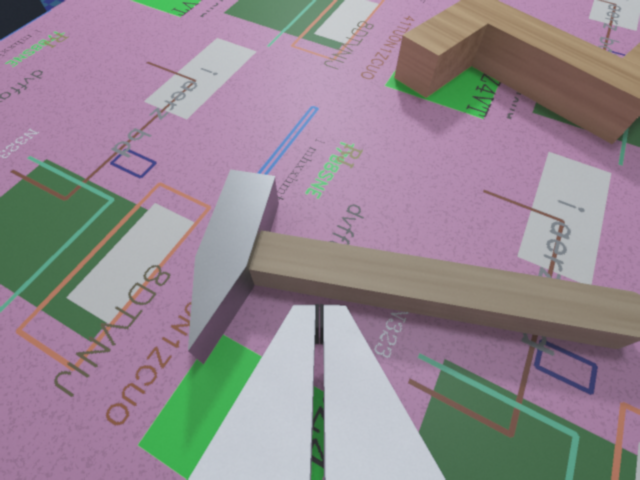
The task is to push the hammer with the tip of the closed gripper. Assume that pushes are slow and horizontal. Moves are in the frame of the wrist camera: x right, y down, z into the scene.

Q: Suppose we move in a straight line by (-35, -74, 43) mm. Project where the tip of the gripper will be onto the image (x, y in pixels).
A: (250, 151)

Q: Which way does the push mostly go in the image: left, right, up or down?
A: up

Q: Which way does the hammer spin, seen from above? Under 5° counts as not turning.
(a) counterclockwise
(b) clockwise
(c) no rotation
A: a
